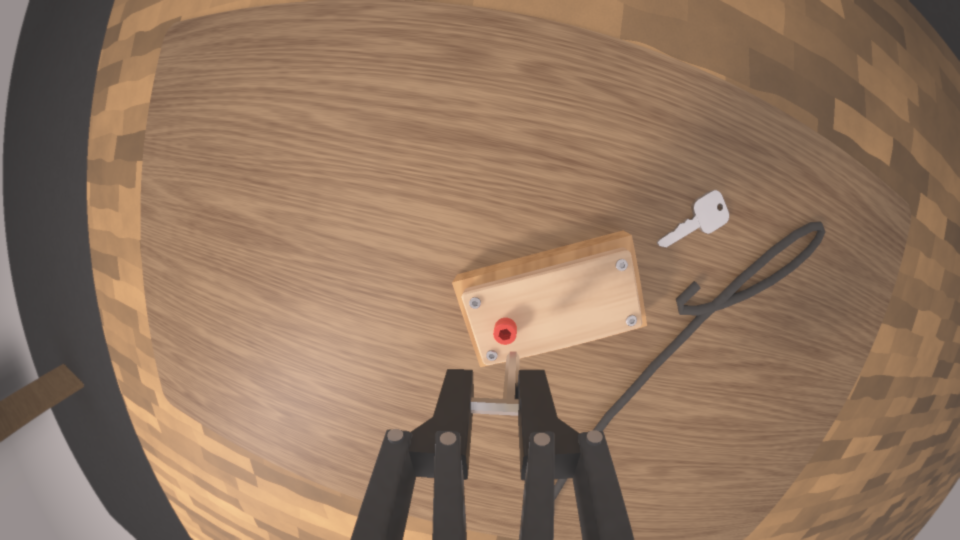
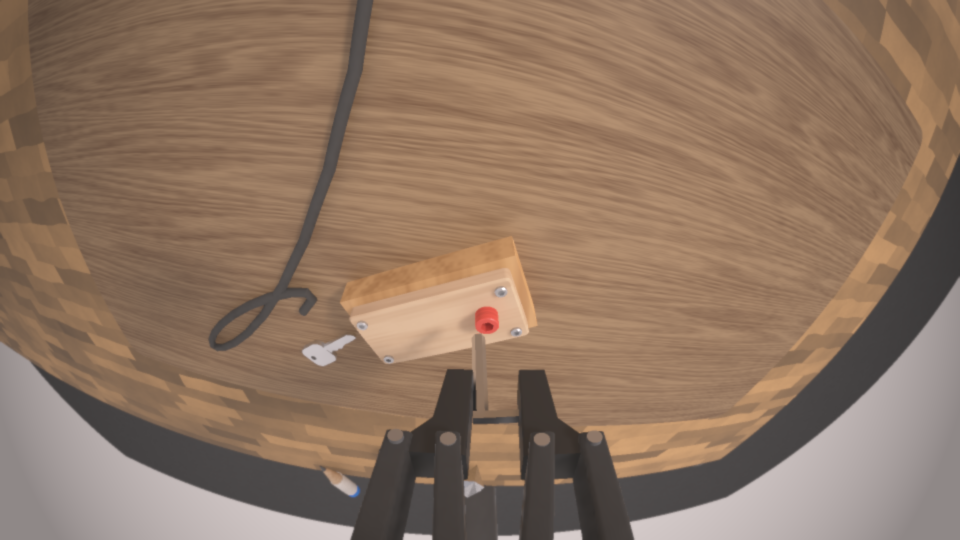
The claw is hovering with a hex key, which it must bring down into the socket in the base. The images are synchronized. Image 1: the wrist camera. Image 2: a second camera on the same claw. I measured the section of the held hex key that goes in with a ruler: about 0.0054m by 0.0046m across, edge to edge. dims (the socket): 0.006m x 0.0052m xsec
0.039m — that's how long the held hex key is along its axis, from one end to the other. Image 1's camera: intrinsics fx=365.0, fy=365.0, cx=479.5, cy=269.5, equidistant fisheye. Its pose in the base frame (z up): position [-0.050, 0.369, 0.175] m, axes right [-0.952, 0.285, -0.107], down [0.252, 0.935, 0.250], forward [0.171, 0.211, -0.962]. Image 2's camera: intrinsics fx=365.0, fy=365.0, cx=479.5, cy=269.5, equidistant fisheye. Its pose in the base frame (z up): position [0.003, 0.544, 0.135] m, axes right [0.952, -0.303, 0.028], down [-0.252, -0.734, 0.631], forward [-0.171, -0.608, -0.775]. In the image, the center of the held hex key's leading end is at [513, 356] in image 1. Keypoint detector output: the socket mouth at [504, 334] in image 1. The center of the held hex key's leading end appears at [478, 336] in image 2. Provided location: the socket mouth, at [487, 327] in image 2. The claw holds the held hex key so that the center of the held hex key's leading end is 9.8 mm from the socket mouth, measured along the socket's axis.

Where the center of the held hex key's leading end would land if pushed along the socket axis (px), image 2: [477, 319]
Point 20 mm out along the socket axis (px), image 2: [489, 364]
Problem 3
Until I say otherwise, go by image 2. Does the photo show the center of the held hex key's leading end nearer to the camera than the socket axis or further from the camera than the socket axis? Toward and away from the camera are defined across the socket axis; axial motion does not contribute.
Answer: Nearer
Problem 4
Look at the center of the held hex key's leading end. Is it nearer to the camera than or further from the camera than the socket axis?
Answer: Nearer
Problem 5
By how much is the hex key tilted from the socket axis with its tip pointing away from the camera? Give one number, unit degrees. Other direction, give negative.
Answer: 0
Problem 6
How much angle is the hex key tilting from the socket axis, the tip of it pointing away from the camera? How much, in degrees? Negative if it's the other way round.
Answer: 0
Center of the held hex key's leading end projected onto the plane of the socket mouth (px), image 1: [513, 345]
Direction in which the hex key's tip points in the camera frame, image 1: [0.11, -0.25, 0.96]
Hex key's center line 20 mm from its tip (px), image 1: [511, 381]
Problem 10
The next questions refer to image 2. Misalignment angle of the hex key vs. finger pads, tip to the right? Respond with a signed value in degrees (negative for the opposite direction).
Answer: -4
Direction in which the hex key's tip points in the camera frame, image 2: [-0.03, -0.63, 0.78]
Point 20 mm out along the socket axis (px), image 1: [502, 356]
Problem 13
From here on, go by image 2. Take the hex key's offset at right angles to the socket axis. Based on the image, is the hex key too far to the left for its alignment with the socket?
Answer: Yes
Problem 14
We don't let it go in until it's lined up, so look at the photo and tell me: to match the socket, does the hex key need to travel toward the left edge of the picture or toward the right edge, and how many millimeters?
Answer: Toward the right edge, 3.8 mm
